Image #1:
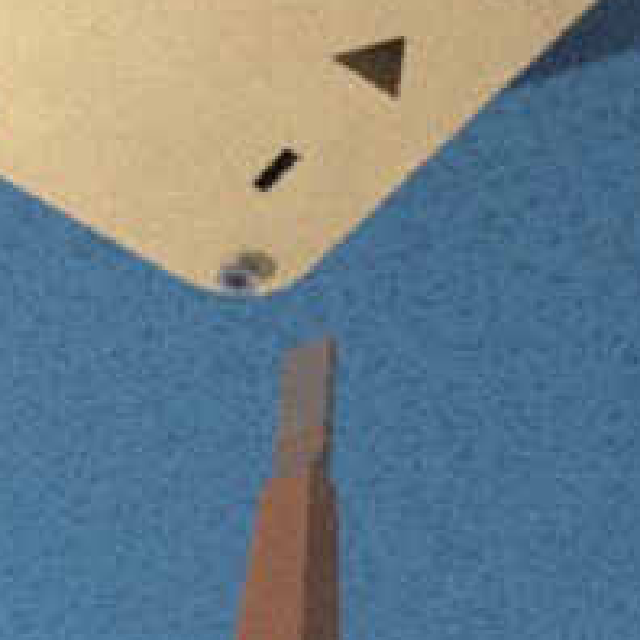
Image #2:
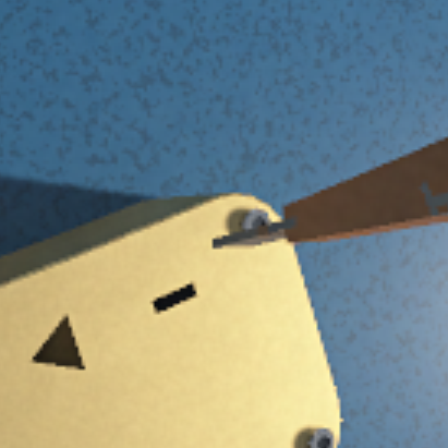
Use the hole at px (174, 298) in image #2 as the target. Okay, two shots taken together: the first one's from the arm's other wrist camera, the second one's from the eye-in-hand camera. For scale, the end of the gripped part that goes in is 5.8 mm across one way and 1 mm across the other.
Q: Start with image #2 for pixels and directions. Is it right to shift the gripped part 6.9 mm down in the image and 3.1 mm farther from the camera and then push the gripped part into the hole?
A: No. Tilt the gripped part's rear end 7.1° down in the image and 2.7° farther from the camera, pivoting on its tip. Turn it 18.5° counterclockwise, as seen from its rear end. Then make that move, and push it straight in.
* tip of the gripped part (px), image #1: (310, 346)
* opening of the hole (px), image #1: (275, 170)
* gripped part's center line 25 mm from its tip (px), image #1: (292, 585)
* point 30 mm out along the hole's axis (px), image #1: (213, 418)
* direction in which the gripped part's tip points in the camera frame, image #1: [0.07, -0.89, 0.45]
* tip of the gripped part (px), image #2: (232, 242)
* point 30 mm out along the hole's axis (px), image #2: (319, 305)
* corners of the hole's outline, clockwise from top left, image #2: (151, 300), (193, 282), (197, 295), (156, 314)
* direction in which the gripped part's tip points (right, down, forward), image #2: [-0.39, 0.31, 0.87]
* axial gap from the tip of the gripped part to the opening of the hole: 17.4 mm
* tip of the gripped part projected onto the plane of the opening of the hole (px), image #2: (156, 243)
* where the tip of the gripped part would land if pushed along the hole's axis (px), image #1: (341, 208)
